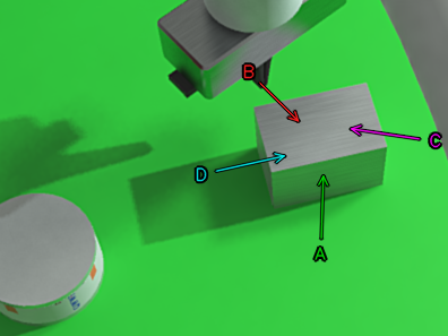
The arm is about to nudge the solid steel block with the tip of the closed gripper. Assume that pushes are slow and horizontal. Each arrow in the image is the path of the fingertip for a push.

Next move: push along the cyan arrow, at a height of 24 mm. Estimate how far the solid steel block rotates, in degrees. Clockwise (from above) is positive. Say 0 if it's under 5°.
0
